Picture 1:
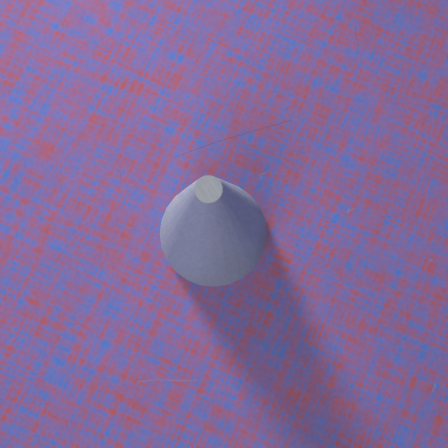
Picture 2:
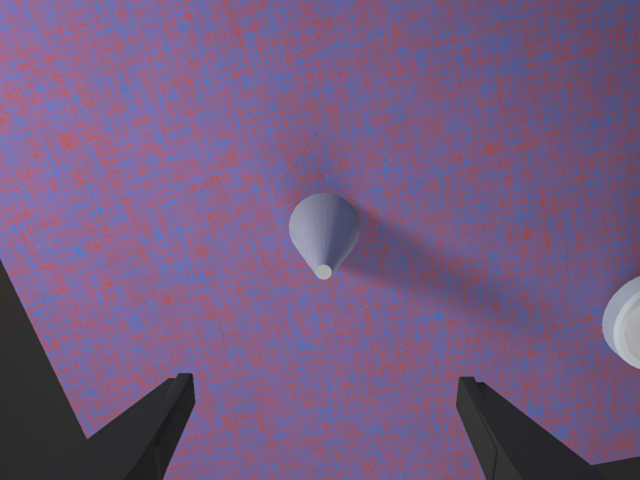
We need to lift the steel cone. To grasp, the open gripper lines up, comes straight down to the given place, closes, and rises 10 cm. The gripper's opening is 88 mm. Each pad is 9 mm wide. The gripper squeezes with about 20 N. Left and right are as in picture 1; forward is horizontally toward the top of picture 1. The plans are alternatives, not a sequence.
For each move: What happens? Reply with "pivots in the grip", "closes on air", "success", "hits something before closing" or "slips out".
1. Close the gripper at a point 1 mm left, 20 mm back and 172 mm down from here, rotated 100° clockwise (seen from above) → slips out
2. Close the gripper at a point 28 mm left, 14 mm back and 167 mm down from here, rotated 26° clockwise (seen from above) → closes on air
